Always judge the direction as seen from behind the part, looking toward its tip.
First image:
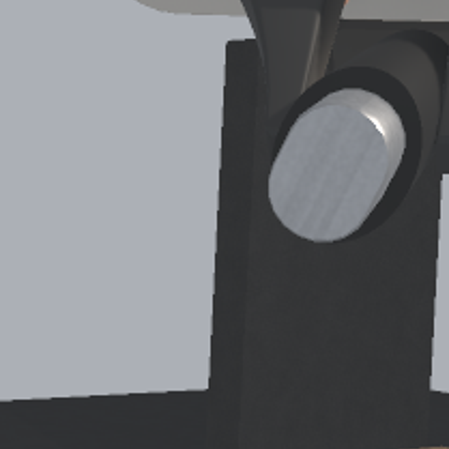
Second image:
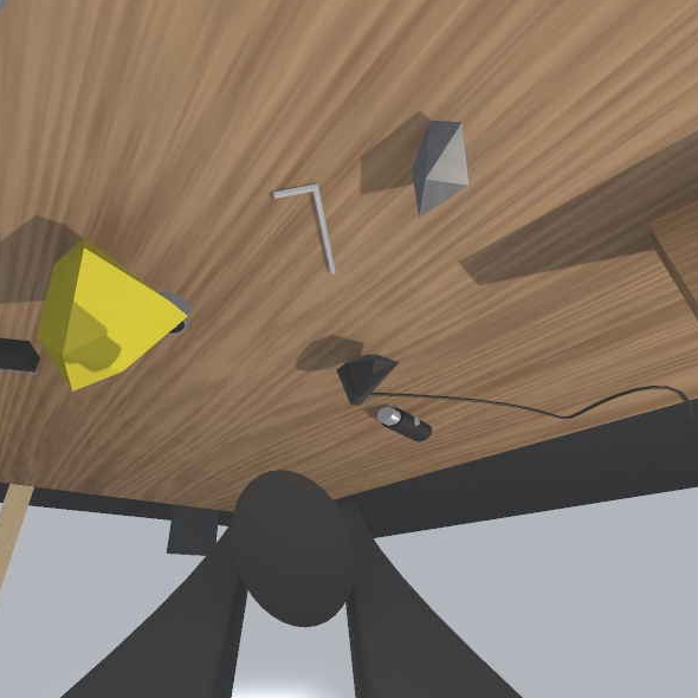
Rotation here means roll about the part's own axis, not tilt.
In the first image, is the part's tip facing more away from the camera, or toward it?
toward
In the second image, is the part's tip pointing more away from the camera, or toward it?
away
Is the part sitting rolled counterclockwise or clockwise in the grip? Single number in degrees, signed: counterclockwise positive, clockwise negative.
+26
